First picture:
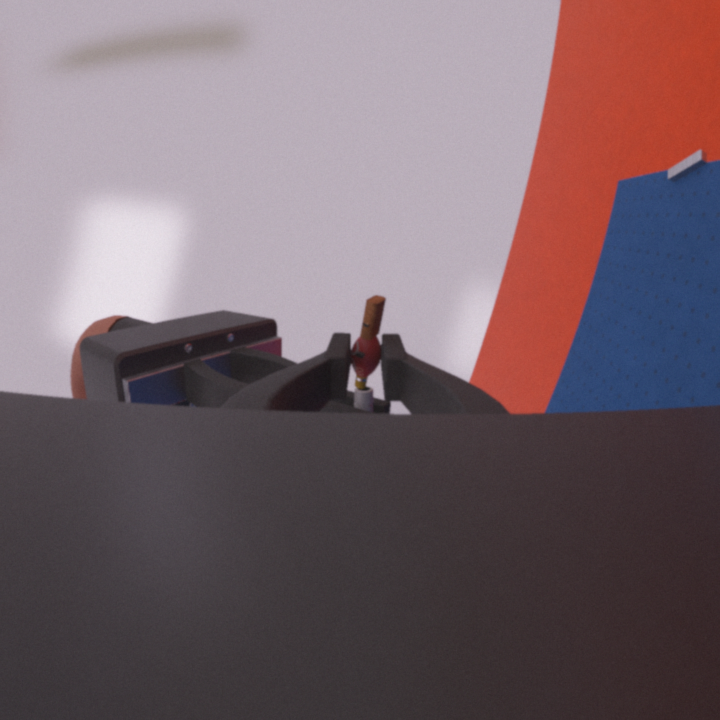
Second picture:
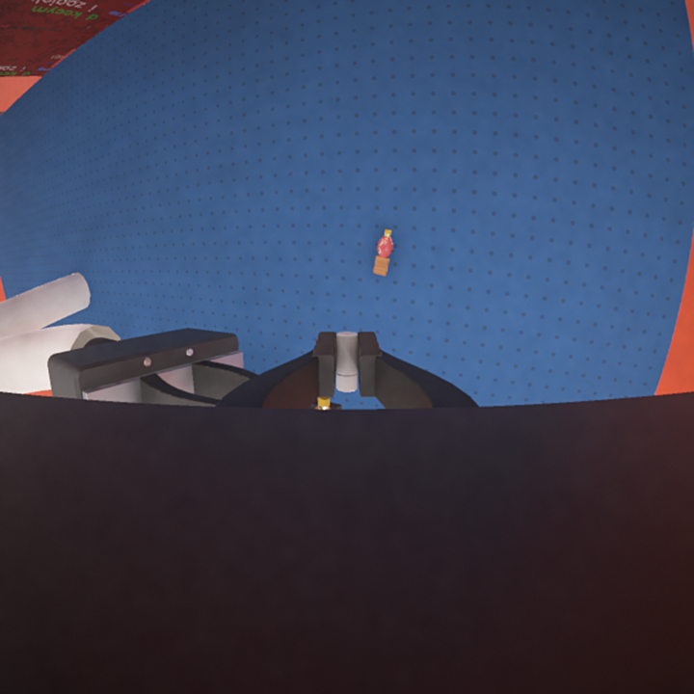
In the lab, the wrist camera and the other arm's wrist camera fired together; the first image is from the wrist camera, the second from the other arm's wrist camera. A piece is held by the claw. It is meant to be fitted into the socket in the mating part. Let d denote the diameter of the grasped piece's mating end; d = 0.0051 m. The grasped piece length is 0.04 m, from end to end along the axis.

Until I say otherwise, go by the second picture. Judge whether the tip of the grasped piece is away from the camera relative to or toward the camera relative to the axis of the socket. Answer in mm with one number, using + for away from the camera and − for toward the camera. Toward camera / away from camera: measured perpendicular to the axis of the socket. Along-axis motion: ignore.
4
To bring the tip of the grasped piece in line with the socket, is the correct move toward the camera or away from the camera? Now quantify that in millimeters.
4 mm toward
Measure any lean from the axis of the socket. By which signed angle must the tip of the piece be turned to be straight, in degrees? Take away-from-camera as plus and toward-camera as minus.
+13°
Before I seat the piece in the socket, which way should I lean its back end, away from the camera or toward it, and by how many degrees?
Toward the camera, by 13 degrees.
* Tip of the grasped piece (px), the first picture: (360, 385)
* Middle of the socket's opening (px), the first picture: (364, 388)
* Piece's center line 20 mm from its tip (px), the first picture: (367, 344)
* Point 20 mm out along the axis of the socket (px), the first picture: (364, 346)
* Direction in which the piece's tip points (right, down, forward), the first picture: [-0.16, 0.88, 0.44]
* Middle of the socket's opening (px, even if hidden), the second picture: (346, 388)
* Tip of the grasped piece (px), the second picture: (324, 396)
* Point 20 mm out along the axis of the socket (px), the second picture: (346, 431)
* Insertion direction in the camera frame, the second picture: [0.01, -0.98, -0.20]
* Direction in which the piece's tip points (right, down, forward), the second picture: [0.09, -0.91, -0.41]
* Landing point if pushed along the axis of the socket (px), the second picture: (324, 386)
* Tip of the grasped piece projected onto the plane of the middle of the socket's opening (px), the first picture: (360, 396)
